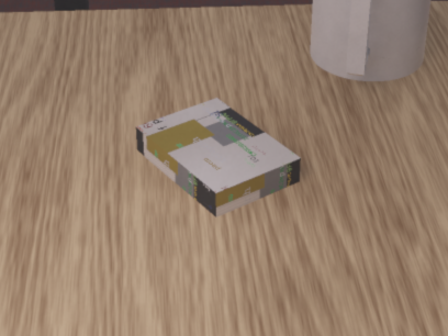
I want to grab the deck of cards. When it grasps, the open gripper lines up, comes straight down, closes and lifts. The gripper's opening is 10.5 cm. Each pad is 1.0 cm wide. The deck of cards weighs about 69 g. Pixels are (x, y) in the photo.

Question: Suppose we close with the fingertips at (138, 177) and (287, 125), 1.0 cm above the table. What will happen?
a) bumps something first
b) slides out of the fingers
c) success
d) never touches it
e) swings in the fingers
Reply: c
